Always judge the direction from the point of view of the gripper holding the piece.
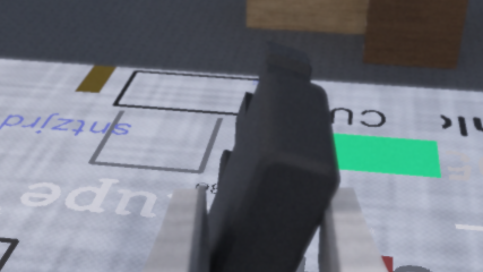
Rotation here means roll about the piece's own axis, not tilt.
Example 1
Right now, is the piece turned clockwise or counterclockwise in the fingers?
clockwise
